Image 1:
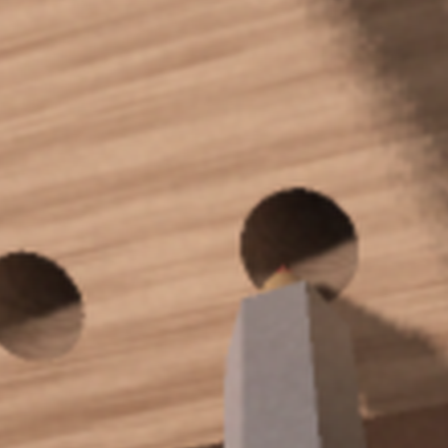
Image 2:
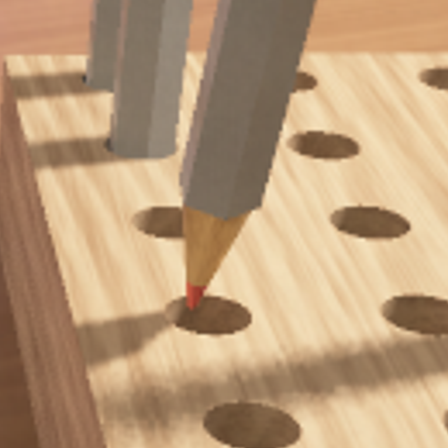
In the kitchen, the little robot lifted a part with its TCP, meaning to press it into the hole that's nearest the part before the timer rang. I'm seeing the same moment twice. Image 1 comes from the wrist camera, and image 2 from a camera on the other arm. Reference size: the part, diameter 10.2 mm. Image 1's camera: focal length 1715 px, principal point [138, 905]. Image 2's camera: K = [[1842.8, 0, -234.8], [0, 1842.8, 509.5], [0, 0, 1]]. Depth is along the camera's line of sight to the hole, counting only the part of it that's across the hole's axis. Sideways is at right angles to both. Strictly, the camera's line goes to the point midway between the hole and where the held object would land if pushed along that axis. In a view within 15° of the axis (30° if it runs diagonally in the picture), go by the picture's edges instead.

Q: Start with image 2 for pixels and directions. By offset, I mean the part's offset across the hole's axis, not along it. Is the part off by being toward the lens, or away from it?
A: Away from the lens, 1.4 mm.
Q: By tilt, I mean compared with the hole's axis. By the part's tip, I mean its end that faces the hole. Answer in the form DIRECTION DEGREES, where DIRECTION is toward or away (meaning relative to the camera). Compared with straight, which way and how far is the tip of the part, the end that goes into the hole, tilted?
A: away 13
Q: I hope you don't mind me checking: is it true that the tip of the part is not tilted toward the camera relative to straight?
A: Yes
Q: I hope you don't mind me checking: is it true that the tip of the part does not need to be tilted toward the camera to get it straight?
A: No
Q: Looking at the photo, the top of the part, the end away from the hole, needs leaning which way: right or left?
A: left
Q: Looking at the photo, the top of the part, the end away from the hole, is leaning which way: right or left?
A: right
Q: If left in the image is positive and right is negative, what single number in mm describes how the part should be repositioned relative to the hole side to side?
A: -2.0 mm
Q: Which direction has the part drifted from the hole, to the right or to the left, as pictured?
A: It has drifted to the left.
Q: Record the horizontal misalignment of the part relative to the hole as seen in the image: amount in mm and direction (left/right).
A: 2.0 mm left
